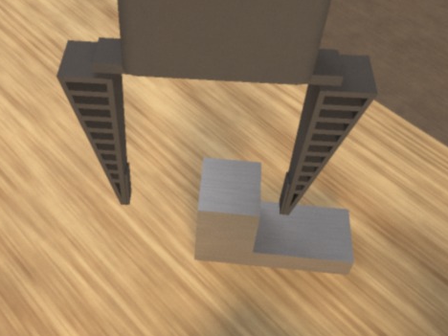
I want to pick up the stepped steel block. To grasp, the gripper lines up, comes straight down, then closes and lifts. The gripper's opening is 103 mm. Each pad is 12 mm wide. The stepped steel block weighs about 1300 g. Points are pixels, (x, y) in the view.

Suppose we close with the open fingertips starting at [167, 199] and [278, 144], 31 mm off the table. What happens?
It slips out as the fingers close.
